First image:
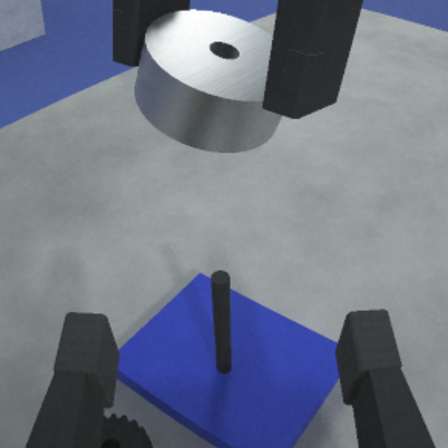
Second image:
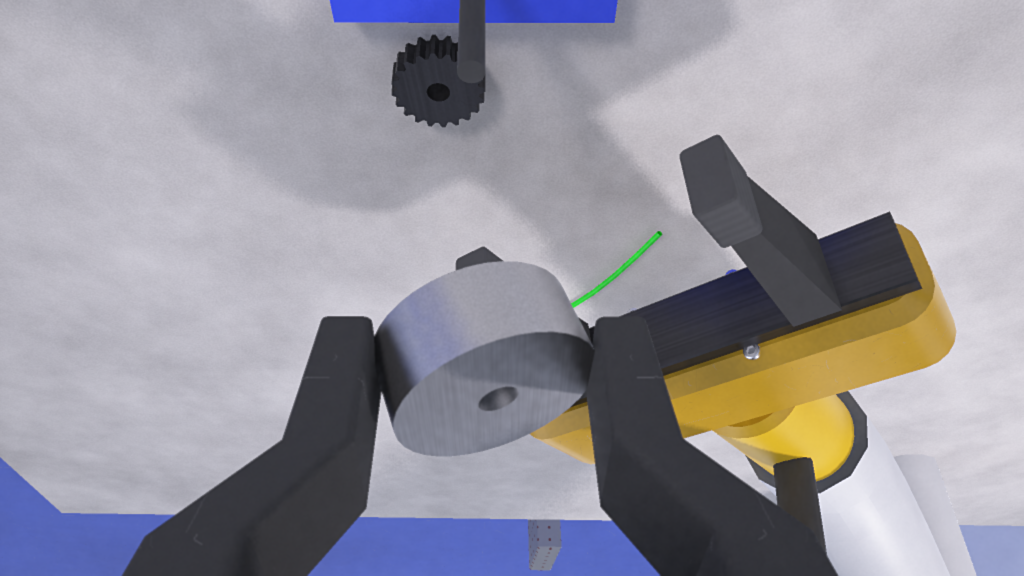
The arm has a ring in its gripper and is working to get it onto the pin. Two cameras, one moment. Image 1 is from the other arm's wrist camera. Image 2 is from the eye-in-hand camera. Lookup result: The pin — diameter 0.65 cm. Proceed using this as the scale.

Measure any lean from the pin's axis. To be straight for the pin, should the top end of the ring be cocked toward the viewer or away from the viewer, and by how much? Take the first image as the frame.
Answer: Away from the viewer, 11°
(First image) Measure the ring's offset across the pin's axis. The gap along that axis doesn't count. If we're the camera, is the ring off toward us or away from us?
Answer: toward us
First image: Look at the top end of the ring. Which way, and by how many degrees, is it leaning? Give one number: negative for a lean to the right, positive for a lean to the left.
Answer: -16°
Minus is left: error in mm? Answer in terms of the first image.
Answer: -2 mm
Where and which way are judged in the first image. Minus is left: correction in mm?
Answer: 2 mm
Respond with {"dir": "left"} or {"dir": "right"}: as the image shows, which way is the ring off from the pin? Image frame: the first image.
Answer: {"dir": "left"}
